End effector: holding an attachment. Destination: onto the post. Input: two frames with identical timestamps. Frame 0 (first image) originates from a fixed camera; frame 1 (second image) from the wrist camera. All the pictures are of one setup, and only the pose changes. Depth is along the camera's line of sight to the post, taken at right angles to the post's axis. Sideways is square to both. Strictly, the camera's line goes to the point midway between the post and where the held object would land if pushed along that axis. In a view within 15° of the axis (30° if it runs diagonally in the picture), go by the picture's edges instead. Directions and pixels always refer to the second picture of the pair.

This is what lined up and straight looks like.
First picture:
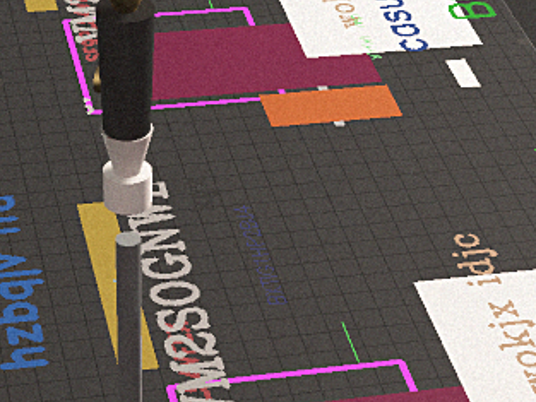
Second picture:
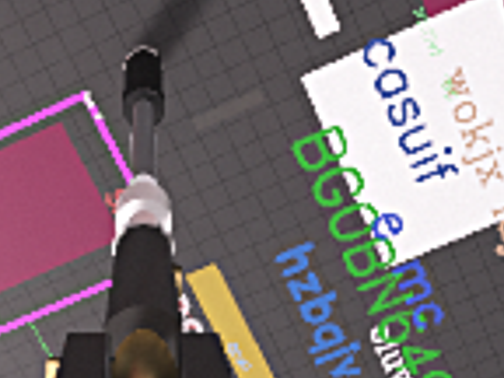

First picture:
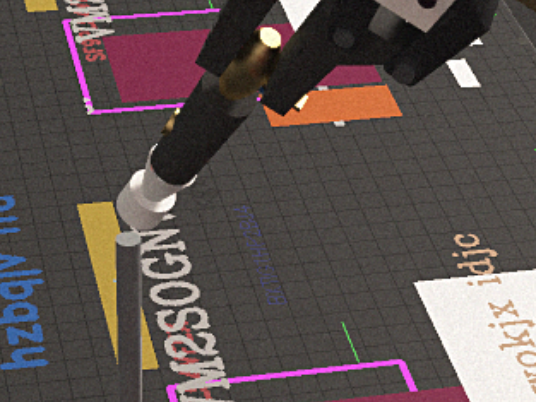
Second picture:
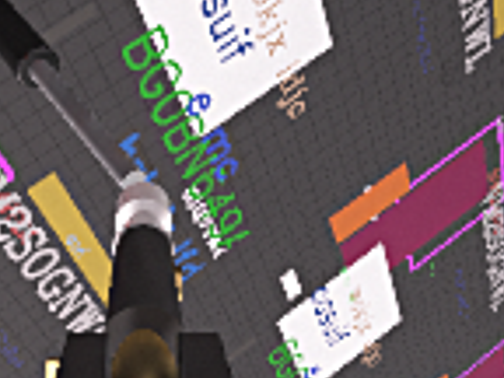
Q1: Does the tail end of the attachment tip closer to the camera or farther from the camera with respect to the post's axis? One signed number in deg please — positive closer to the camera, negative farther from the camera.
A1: 28
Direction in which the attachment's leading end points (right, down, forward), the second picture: [0.00, -0.28, 0.96]
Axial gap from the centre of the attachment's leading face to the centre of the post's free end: 10.6 mm

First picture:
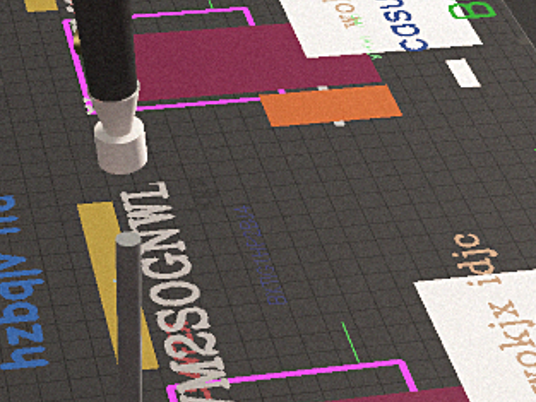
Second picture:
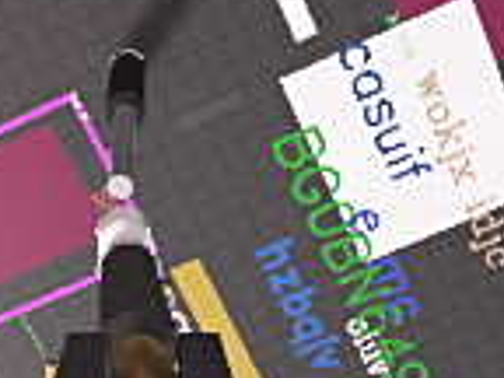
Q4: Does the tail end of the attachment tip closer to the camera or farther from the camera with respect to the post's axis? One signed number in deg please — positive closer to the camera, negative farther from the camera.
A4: 6
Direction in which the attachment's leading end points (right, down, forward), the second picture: [-0.07, -0.19, 0.98]
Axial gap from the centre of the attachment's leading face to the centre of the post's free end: 23.5 mm
